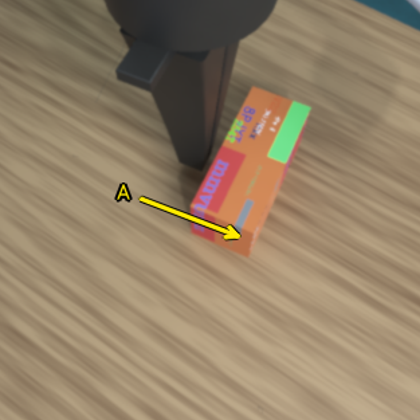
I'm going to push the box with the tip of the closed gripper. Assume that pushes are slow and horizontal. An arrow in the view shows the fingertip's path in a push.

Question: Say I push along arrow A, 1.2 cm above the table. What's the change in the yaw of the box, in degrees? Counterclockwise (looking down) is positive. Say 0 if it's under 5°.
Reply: 36
